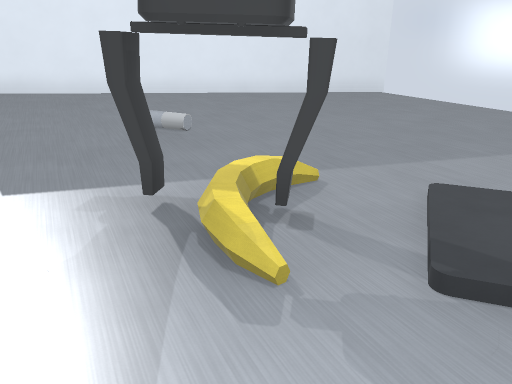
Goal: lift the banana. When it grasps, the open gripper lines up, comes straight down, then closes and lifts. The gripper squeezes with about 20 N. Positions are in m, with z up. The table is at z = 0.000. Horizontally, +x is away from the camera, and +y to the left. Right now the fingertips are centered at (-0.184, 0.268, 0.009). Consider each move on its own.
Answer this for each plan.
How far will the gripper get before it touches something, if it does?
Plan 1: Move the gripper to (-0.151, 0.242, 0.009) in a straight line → All the way
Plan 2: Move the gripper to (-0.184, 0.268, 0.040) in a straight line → All the way
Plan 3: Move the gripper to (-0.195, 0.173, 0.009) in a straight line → About 0.033 m
